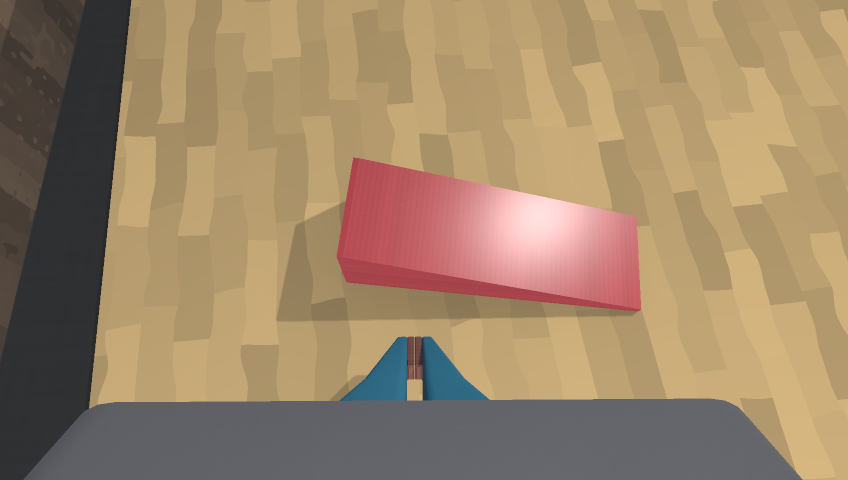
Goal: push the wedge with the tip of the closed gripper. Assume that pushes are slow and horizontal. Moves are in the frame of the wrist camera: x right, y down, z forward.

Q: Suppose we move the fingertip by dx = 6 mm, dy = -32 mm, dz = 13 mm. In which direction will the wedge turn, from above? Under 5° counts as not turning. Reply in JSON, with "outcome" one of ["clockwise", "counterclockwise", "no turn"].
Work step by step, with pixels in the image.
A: The push goes from (414, 342) to (433, 240).
In the image, it goes mostly up.
The center of mass is at (458, 237). Projected to the push's height, it's at (459, 230).
The push's line passes left of the center of mass.
Pushing up, left of the center of mass, turns it clockwise.
Answer: {"outcome": "clockwise"}
